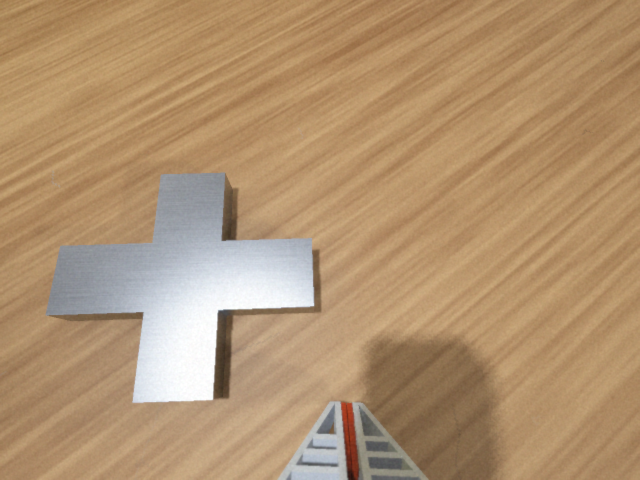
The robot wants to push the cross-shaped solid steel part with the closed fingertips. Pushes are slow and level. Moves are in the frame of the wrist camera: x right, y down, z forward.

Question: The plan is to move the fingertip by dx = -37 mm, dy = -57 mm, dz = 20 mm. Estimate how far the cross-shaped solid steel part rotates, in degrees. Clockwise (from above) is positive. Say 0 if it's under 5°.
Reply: -36

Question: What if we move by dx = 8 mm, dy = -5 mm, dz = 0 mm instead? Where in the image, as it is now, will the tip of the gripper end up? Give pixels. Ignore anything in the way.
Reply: (370, 395)
